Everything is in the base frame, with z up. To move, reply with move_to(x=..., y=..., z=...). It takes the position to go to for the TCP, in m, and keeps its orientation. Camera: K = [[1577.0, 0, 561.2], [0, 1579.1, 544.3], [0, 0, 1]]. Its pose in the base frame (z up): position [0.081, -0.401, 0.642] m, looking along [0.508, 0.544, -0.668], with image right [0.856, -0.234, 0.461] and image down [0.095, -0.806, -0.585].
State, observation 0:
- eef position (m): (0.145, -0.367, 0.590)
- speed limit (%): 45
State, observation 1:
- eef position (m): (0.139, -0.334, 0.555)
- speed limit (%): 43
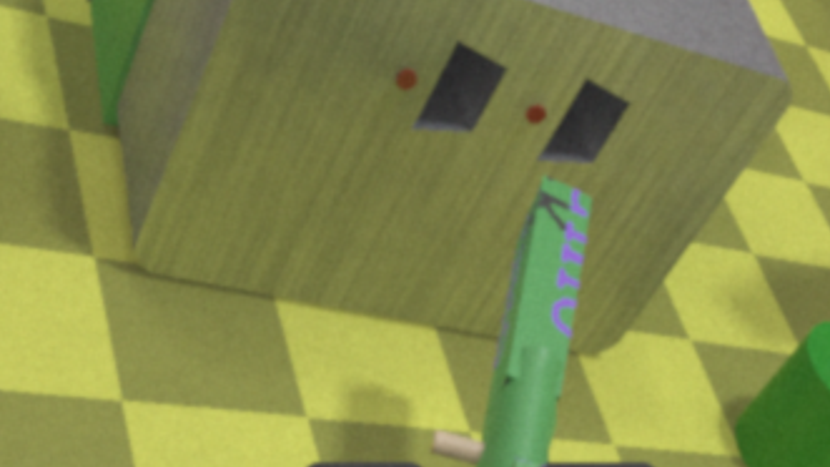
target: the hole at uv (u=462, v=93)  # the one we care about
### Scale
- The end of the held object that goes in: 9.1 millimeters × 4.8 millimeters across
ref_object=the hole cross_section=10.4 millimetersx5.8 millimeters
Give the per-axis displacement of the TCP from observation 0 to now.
(-0.006, 0.033, -0.035)
